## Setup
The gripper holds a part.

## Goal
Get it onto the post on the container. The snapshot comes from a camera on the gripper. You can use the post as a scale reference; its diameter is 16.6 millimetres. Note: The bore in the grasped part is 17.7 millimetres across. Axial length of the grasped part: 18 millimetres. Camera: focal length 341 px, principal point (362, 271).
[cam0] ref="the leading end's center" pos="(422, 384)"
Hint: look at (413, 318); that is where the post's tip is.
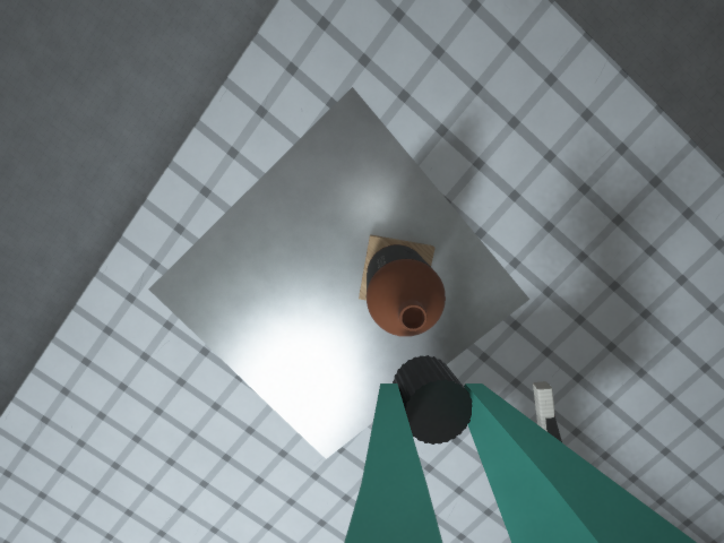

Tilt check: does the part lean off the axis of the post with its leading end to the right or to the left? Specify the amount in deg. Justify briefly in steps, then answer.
Leading end at (422, 384)
10 mm back along its center line: (431, 399)
If it were straight, that would be at (427, 399)
The difference has a component of 4.1 px to the right
At about 2.99 px/mm, that's 4.1 / 2.99 = 1.4 mm
Its tail end leans asin(1.4 / 10) = 8° that way, so its leading end points to the left
Answer: 8° left

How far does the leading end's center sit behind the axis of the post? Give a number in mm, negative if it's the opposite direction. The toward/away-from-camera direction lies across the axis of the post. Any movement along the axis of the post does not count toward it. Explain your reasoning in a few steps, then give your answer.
Leading end at (422, 384), post at (413, 318)
Gap along the axis ≈ 80.1 mm
Pushed straight on, it lands at (401, 313)
Its miss has a component of 8.5 px toward the viewer
Scale that way ≈ 1.6 px/mm
Offset = 8.5 / 1.6 = 5.3 mm
Answer: -5.3
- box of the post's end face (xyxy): [399, 304, 427, 331]
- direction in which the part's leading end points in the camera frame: [-0.12, -0.19, 0.97]
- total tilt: 8°
